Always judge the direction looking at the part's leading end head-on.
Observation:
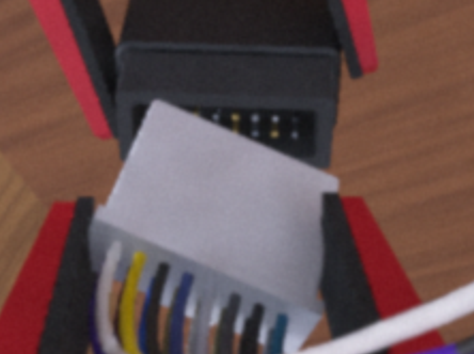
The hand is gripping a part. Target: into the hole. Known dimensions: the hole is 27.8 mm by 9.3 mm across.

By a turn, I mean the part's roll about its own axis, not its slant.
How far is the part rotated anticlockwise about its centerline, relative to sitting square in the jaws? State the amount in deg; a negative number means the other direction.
20
